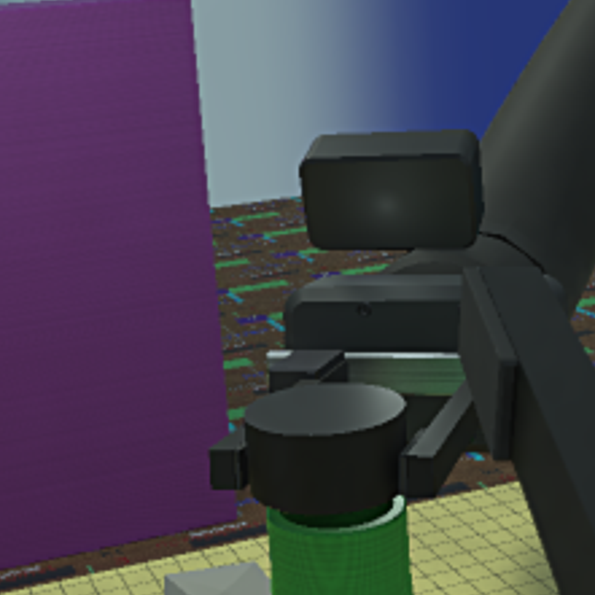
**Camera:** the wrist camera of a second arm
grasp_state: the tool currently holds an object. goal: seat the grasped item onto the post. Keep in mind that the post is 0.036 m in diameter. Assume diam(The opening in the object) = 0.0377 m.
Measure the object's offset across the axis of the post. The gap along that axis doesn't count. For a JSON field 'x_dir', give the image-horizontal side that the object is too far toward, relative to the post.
left
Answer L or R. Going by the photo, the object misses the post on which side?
L
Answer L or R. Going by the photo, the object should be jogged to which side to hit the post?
R
